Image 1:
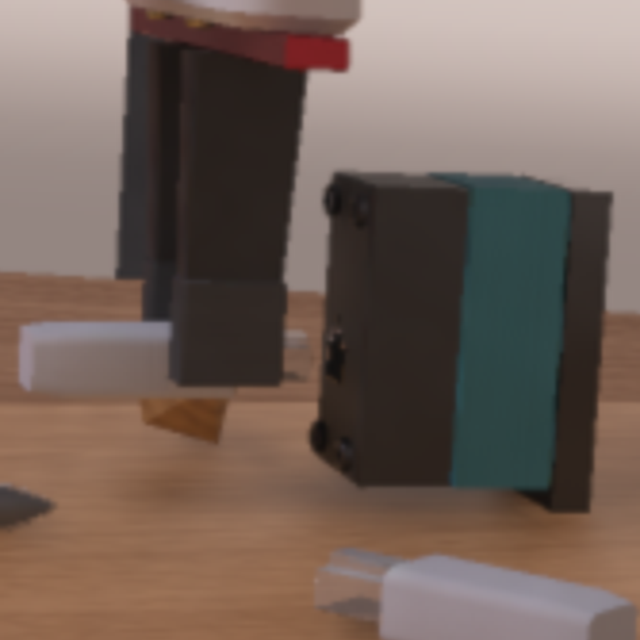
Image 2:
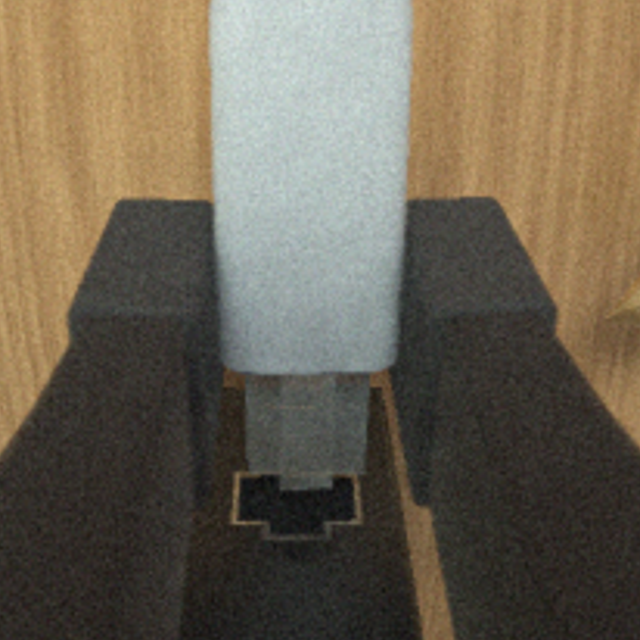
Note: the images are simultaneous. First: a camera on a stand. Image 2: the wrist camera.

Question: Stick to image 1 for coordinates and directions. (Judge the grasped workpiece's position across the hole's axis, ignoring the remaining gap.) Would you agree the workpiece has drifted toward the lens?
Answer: No
